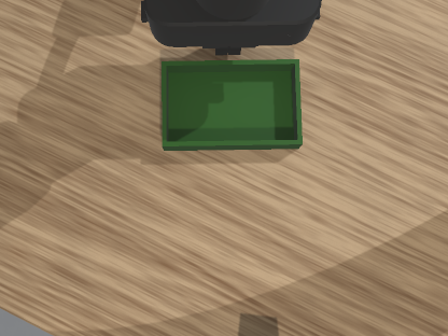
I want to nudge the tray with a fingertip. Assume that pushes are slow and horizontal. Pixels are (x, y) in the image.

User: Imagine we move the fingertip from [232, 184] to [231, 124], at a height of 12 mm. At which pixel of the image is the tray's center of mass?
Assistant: [230, 106]

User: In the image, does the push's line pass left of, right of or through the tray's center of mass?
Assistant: Through it

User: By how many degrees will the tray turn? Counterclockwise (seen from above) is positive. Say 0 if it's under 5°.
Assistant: 0
